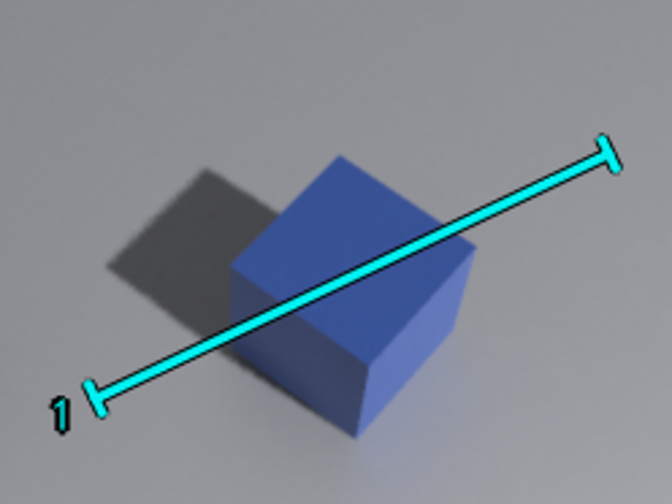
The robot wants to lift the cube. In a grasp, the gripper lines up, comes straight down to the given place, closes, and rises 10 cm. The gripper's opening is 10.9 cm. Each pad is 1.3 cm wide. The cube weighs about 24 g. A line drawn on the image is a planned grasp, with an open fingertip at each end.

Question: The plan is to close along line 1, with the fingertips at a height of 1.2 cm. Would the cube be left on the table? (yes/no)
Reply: no
